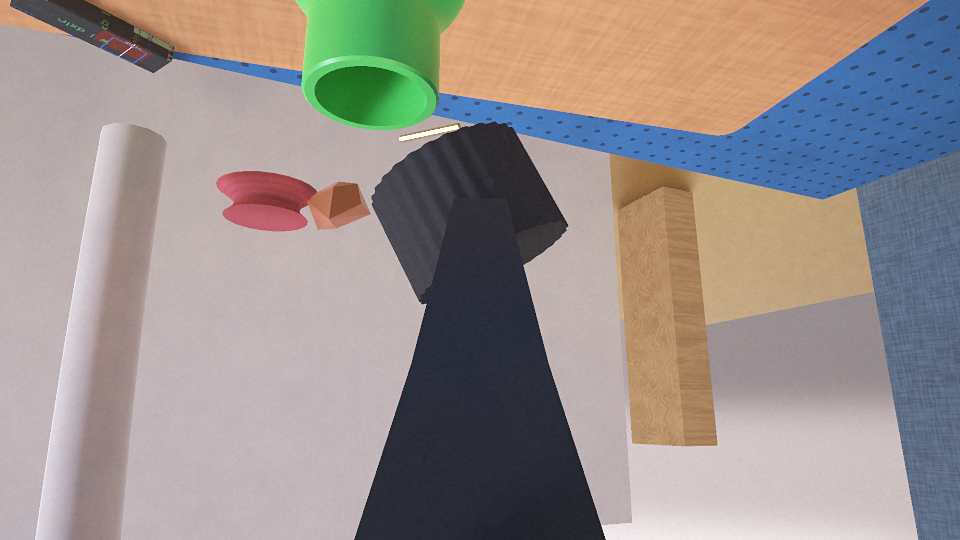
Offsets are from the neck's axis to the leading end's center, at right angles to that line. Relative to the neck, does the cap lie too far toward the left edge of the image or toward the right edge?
It lies too far toward the right edge.
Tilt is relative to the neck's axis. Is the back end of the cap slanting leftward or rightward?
It slants rightward.
